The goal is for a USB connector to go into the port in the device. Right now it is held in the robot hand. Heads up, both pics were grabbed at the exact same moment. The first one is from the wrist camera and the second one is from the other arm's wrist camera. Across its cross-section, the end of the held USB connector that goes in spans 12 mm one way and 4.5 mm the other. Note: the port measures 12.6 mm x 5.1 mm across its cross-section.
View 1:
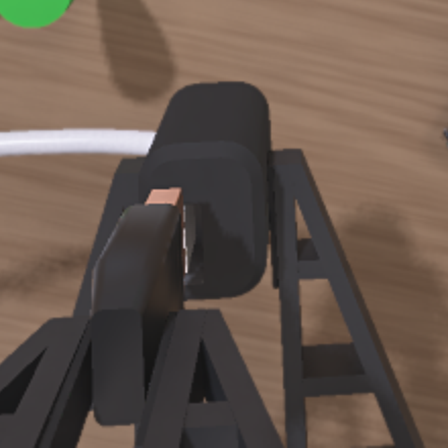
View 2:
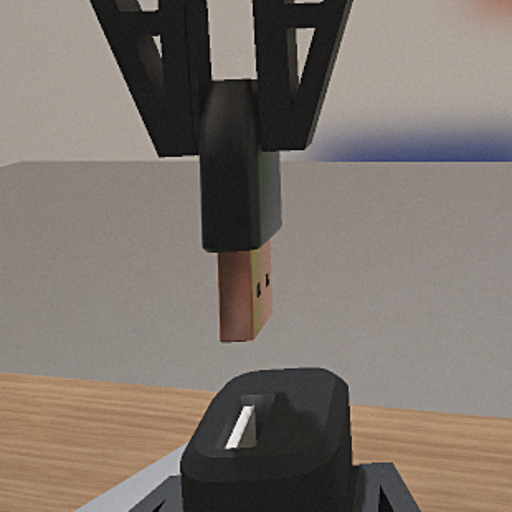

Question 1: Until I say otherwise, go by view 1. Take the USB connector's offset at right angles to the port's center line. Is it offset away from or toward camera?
Toward

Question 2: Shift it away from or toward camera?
Away

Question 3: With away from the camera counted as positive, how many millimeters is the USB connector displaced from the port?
-6.3 mm

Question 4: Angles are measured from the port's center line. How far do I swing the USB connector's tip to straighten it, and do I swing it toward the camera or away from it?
5°, toward the camera

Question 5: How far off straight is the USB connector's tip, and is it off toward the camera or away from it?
5°, away from the camera

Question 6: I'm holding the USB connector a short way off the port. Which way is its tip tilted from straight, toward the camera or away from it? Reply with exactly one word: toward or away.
away

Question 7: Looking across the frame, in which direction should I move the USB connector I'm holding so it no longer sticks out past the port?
To the right.

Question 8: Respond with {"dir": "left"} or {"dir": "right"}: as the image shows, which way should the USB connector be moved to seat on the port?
{"dir": "right"}

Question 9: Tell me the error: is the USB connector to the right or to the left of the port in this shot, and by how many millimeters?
To the left, 3.1 millimeters
